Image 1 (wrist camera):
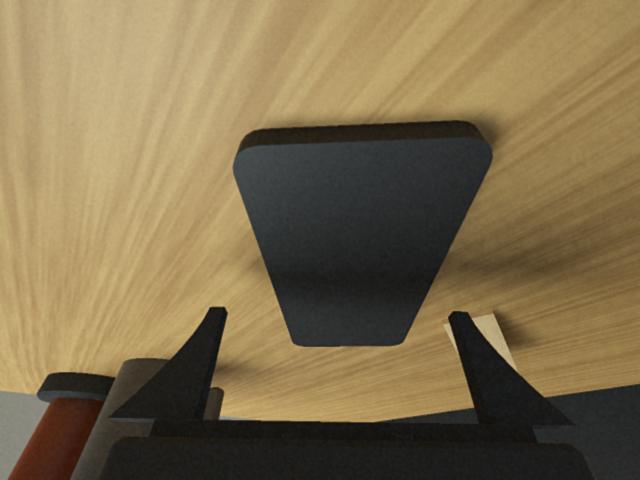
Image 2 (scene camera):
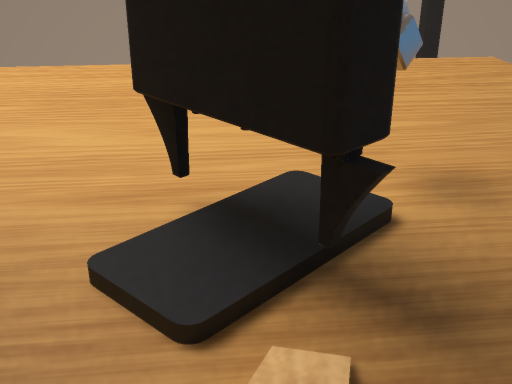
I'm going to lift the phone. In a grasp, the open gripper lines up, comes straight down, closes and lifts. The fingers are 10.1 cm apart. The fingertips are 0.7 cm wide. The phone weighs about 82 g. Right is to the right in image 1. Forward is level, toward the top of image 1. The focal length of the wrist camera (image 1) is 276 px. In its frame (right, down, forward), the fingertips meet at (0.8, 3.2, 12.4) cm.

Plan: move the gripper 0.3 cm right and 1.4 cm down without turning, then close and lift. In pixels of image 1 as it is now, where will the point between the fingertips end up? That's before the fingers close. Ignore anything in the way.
(344, 284)

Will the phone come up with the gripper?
Yes

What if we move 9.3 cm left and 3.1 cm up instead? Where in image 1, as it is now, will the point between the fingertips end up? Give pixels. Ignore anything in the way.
(95, 384)

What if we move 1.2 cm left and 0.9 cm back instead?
(312, 320)

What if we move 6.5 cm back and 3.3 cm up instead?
(334, 419)

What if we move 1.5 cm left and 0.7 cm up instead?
(305, 326)

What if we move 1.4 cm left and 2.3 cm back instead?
(308, 331)
